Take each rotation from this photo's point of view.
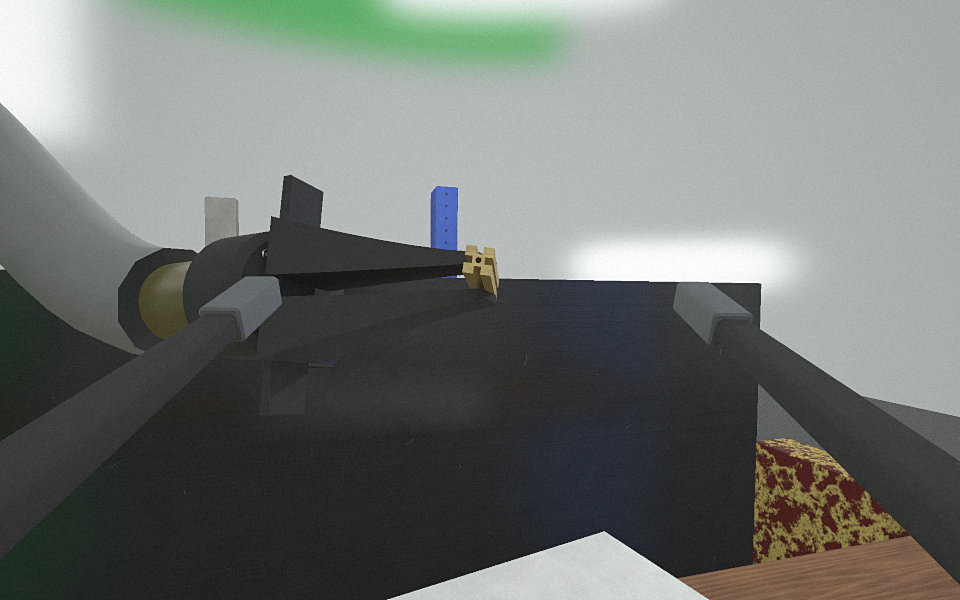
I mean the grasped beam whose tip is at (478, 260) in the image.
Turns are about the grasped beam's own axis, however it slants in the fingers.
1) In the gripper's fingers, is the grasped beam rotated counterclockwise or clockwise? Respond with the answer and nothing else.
Clockwise
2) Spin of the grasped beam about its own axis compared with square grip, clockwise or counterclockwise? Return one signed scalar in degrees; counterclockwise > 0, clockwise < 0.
-7
